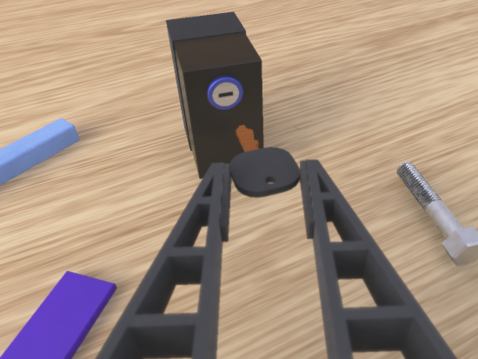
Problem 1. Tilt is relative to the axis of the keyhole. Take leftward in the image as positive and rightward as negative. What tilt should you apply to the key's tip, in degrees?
-2°

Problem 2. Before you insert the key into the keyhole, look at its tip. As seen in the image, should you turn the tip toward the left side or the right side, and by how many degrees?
The right side, 2 degrees

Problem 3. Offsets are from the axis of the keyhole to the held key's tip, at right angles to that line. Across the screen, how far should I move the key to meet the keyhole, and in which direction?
0.9 mm to the left

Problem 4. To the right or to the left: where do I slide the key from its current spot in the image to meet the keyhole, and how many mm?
To the left, 0.9 mm

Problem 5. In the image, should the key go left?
Yes

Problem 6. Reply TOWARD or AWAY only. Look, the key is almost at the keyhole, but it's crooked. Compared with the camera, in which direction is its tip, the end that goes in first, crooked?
AWAY

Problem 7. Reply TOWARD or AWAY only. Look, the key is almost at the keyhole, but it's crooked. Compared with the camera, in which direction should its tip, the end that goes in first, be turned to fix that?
TOWARD
